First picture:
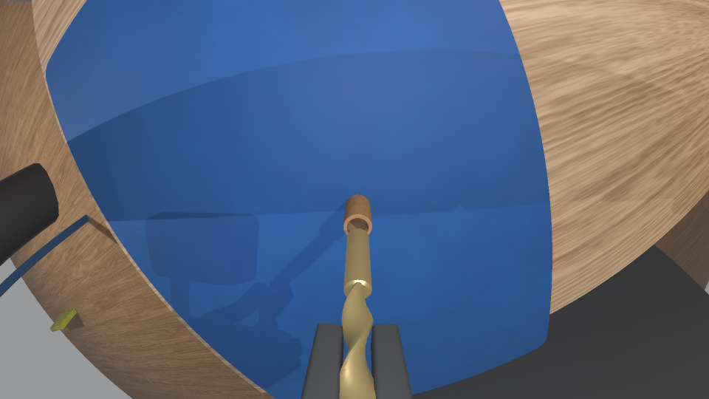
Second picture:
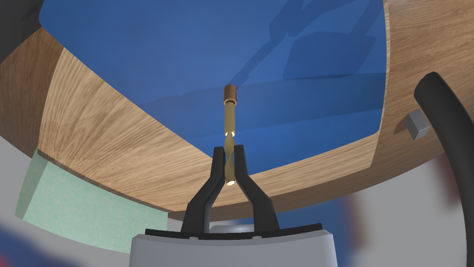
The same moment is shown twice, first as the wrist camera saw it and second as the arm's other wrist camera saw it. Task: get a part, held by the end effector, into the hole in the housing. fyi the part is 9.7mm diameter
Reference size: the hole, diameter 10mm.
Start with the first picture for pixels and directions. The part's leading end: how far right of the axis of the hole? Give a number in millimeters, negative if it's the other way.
0.2
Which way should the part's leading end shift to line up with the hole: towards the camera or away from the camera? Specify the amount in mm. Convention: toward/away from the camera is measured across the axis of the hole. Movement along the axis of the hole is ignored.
towards, 2.3 mm
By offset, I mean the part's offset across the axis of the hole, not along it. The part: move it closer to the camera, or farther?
Closer
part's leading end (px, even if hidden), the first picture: (358, 236)
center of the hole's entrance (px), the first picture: (357, 227)
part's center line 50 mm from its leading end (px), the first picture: (357, 322)
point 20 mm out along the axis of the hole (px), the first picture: (357, 252)
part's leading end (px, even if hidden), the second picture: (229, 104)
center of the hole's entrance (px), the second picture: (230, 103)
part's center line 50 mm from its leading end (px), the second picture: (230, 148)
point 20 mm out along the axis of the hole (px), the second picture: (230, 118)
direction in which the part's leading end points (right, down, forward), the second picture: [-0.03, -0.81, 0.59]
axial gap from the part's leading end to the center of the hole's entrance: 4.3 mm
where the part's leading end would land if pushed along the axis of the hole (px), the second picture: (229, 101)
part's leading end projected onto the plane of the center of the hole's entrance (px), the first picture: (358, 231)
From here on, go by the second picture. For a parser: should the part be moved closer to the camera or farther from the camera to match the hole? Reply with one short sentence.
It should be moved farther from the camera.
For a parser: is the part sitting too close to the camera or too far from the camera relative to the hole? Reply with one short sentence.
It is too close to the camera.
